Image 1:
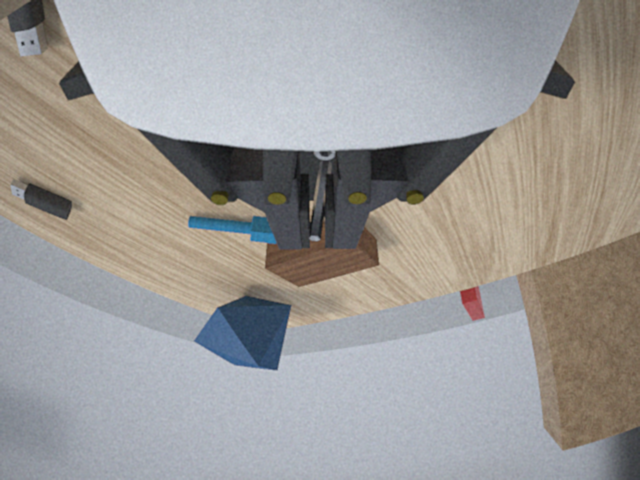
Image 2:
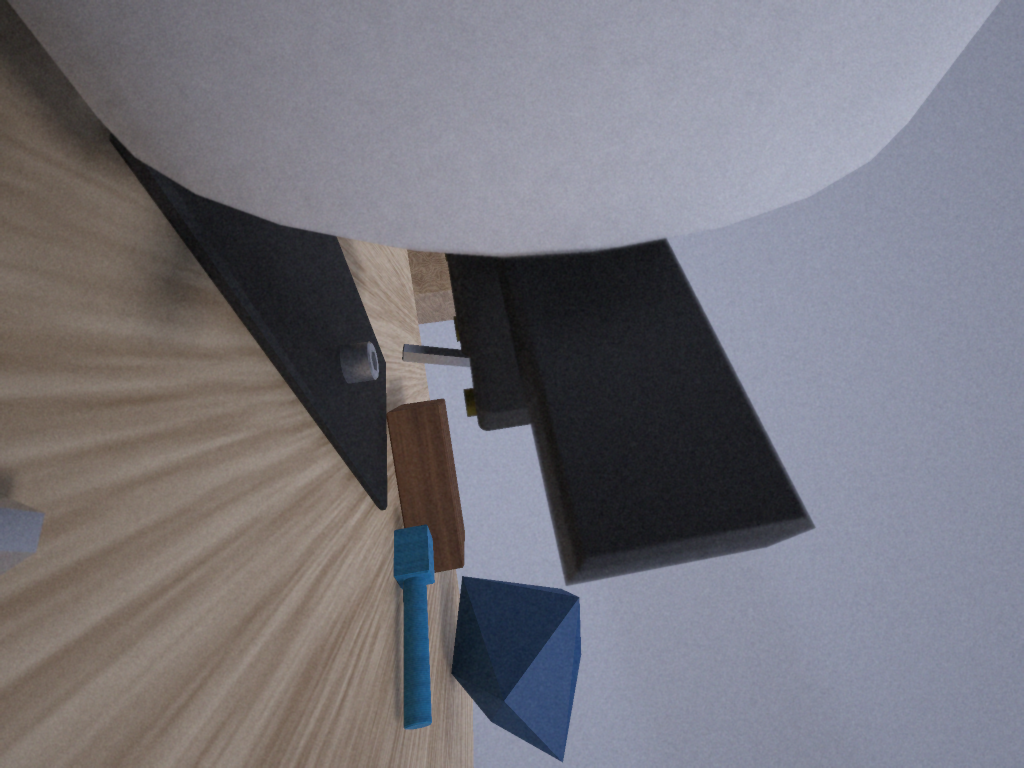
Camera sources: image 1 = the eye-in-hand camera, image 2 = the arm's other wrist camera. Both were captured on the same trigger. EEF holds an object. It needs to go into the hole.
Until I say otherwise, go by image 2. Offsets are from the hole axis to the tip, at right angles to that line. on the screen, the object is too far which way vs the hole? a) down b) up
b
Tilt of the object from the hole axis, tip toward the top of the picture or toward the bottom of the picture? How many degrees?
Up, 14°
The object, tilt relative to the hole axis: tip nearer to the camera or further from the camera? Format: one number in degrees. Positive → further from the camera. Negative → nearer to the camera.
-5
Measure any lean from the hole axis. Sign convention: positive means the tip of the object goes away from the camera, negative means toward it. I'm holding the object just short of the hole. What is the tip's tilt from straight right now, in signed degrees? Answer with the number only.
-5
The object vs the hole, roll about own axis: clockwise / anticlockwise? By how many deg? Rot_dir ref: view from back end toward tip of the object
Anticlockwise, 5°
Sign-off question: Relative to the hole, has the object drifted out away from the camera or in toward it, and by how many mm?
In toward the camera, 1 mm
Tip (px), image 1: (326, 162)
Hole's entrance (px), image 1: (325, 152)
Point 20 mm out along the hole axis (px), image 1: (326, 191)
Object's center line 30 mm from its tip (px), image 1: (314, 237)
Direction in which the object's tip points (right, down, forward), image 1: [0.14, -0.93, 0.33]
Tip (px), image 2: (402, 352)
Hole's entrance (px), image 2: (374, 360)
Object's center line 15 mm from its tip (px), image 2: (467, 358)
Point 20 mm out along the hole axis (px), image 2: (459, 348)
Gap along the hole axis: 7 mm
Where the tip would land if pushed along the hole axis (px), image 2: (372, 356)
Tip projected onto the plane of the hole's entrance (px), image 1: (325, 150)
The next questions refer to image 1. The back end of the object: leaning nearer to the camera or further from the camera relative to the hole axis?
Further
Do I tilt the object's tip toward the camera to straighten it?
No.
